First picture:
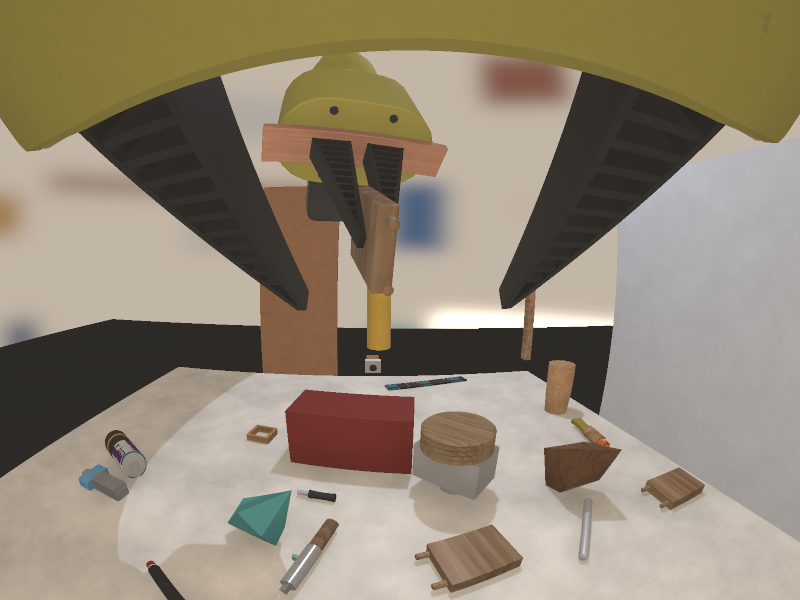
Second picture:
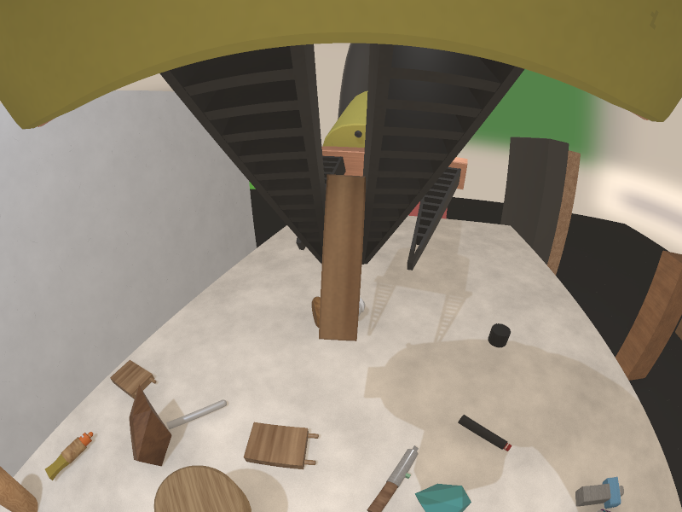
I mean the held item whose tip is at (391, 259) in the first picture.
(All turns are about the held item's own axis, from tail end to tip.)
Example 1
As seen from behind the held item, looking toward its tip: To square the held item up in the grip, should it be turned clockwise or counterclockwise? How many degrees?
Counterclockwise, 4°
